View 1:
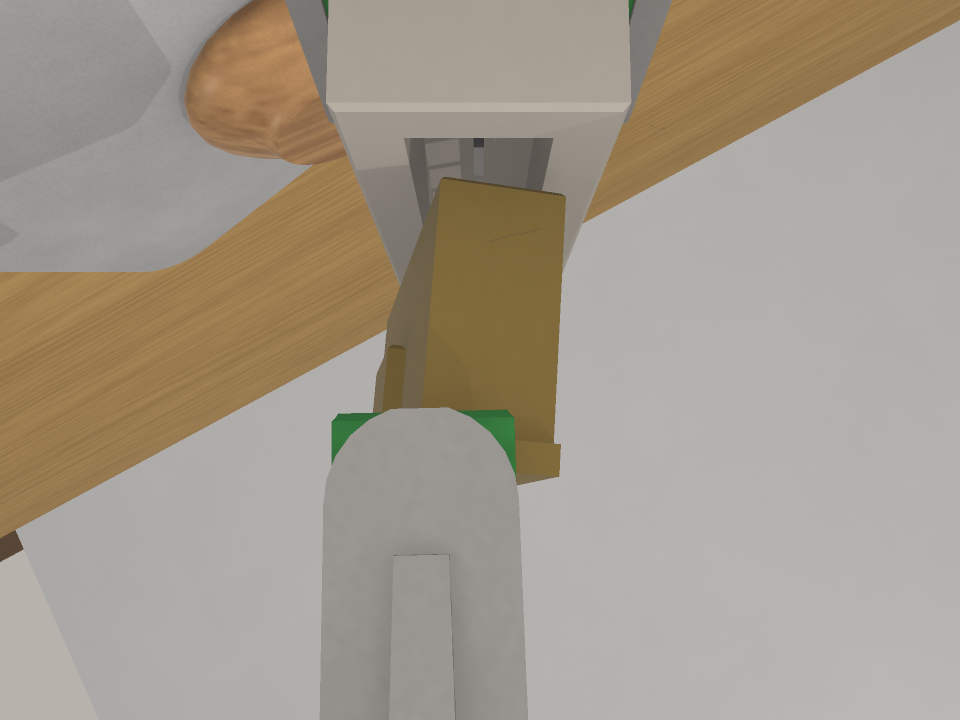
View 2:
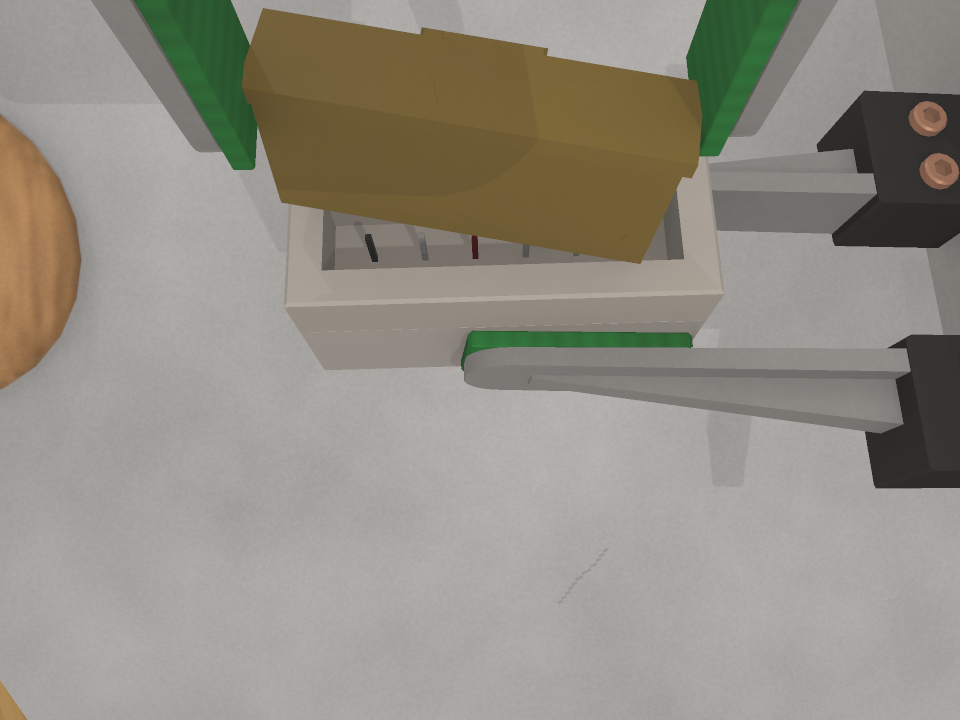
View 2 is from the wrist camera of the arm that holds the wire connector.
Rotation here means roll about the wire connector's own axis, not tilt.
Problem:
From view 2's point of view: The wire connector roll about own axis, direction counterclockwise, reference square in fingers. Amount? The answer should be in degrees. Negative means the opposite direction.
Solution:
-11
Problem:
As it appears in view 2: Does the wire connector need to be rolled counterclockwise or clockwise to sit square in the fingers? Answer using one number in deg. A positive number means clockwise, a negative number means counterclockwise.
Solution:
-11
